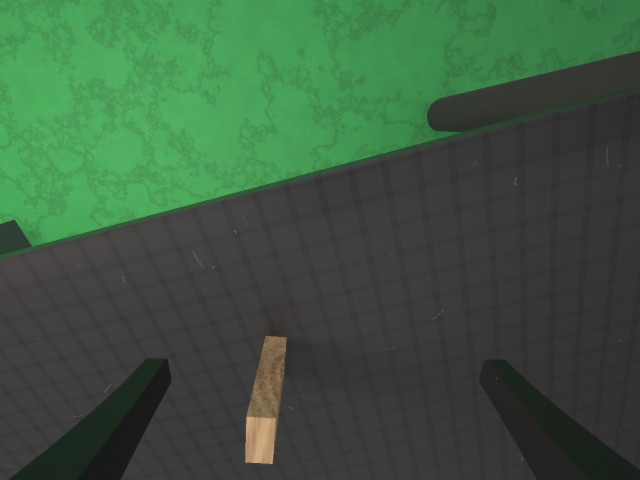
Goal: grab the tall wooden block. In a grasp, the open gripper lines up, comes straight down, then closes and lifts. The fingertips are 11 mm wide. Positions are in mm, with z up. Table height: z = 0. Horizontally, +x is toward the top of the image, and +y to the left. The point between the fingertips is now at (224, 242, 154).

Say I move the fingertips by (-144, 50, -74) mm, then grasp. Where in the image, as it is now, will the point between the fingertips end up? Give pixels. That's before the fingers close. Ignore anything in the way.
(254, 445)

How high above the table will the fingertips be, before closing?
80 mm

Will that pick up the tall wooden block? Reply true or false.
true

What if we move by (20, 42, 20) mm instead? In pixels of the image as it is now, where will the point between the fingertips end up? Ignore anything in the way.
(165, 369)

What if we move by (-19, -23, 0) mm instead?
(387, 408)

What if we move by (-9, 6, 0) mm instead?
(310, 388)

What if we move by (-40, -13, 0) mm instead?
(359, 447)
